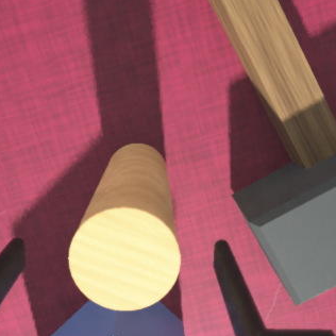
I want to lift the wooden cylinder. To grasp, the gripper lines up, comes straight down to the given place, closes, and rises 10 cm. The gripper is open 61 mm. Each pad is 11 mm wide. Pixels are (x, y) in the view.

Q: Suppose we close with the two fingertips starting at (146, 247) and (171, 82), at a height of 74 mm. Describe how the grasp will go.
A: A finger hits the wooden cylinder on the way in.
